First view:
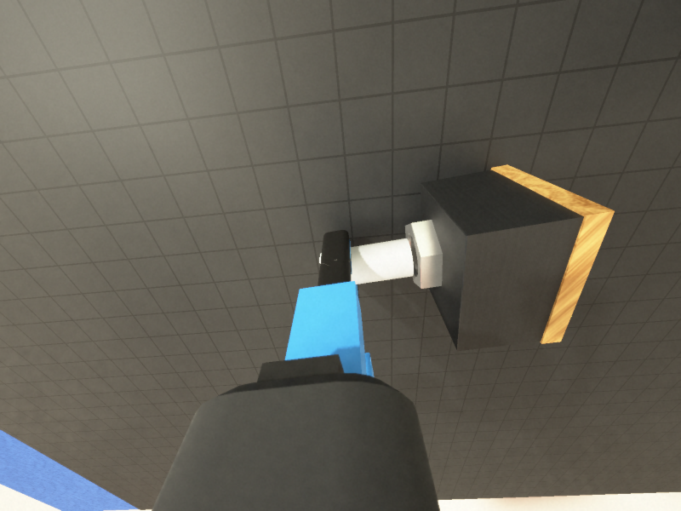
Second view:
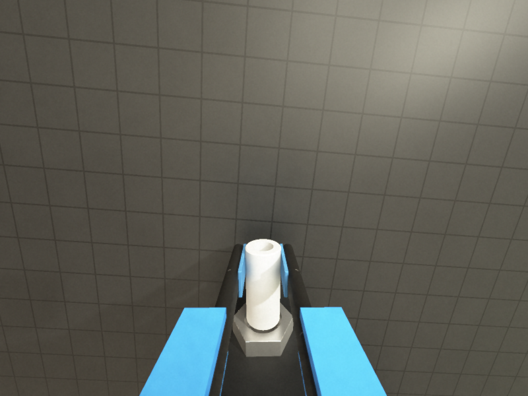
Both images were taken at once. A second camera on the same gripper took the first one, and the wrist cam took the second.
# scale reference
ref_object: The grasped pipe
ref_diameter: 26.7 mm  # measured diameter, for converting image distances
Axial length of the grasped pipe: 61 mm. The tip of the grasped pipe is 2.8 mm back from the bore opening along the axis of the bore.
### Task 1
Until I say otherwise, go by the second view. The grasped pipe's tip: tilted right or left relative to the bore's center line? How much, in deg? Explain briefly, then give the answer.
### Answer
Tip at [263, 315]
50 mm back along its center line: [263, 259]
If it were straight, that would be at [262, 259]
The difference has a component of 0.2 px right
At about 1.33 px/mm, that's 0.2 / 1.33 = 0.2 mm
Its rear end leans asin(0.2 / 50) = 0° that way
Answer: 0°
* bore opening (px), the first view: [412, 255]
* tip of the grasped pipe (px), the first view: [409, 257]
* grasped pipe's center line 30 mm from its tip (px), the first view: [366, 263]
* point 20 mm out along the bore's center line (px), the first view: [384, 259]
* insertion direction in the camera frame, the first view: [0.98, -0.16, -0.10]
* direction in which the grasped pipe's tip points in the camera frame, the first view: [0.98, -0.16, -0.10]
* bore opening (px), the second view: [262, 316]
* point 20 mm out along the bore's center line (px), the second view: [262, 295]
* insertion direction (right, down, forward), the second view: [0.00, 0.98, 0.22]
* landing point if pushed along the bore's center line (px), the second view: [263, 318]
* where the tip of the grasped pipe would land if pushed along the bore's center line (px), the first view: [413, 256]

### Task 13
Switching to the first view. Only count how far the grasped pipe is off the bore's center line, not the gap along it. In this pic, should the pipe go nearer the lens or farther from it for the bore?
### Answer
Farther

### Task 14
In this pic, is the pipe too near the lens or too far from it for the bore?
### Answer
Too near
